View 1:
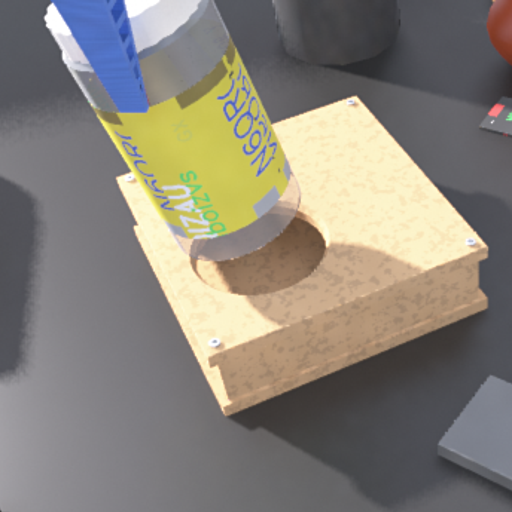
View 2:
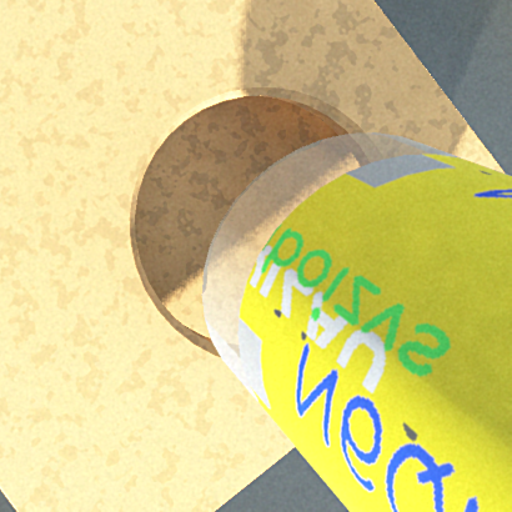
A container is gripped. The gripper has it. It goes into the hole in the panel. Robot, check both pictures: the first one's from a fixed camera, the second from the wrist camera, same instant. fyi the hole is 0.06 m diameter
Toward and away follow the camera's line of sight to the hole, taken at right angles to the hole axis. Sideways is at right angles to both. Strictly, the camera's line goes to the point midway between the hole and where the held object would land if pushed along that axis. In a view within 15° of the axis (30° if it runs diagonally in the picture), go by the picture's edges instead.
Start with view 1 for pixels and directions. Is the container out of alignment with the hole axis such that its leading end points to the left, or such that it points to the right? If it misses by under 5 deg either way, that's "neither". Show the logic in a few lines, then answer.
Leading end at (239, 216)
50 mm back along its center line: (189, 124)
If it were straight, that would be at (216, 119)
The difference has a component of 26.9 px to the left
At about 2.53 px/mm, that's 26.9 / 2.53 = 10.6 mm
Its tail end leans asin(10.6 / 50) = 12° that way, so its leading end points to the right
=> right

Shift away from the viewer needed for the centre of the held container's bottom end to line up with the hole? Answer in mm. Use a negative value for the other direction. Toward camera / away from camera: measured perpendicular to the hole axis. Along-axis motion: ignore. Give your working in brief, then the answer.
View 1: leading end at (239, 216), hole at (259, 245)
View 2: leading end at (339, 270), hole at (266, 225)
Let g be the gap along the axis, d the offset away from view 1's camera, and s the offset to the right in view 1
s ≈ -5.6 mm
In view 1 it looks 14.2 mm out along the axis: 0.76 g + 0.65 d + 0.01 s = 14.2
In view 2 it looks 14.4 mm out along the axis: 0.53 g - 0.6 d - 0.6 s = 14.4
Solving: g = 19.6 mm, d = -1.0 mm
=> 1.0

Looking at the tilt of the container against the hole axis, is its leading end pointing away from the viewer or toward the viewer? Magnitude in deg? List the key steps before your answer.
If it were straight, the container would be seen about 51° from end-on
It's seen about 55° from end-on
Its tail end leans 55 - 51 = 4° away from the viewer, so its leading end points toward the viewer
=> toward, 4 deg
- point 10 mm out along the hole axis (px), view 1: (255, 228)
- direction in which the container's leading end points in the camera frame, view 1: [0.29, 0.64, 0.71]
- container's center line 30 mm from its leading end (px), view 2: (477, 367)
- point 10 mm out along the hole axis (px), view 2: (293, 235)
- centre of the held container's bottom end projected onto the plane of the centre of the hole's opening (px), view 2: (281, 246)
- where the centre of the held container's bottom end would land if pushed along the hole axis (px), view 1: (247, 249)

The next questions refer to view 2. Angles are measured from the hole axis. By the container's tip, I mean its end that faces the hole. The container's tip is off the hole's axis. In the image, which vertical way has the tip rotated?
Up

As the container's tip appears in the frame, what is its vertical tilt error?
Tip tilted up
